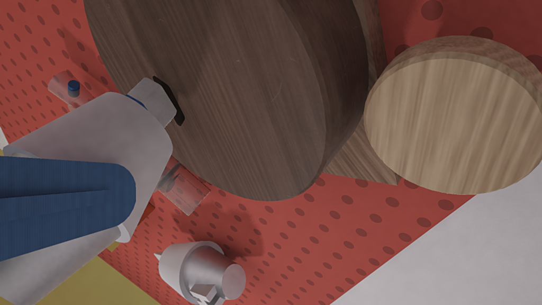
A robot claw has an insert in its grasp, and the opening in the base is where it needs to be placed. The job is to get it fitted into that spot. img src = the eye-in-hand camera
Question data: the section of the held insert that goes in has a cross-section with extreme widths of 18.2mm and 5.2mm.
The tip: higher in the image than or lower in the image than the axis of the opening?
Higher

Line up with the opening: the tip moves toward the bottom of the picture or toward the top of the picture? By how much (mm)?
2.3 mm down

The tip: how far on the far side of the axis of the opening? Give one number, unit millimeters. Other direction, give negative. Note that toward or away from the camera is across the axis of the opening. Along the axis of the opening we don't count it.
-1.0

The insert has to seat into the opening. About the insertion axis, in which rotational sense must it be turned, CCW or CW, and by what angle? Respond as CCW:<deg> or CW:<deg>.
CCW:4

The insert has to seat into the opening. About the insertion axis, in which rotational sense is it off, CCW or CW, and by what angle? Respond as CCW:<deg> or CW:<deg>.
CW:4

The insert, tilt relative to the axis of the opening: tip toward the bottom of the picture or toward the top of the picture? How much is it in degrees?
10° up

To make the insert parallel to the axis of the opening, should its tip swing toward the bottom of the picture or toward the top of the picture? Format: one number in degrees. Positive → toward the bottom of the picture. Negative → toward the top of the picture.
10

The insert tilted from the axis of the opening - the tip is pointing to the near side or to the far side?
Far side

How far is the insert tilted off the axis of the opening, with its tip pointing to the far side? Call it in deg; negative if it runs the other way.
3
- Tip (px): (164, 98)
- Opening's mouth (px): (171, 102)
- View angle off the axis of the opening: 61°
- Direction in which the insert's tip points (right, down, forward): [0.43, -0.71, 0.56]
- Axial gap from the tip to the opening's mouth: 1.8 mm
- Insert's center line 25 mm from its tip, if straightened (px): (103, 140)
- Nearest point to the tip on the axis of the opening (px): (167, 104)
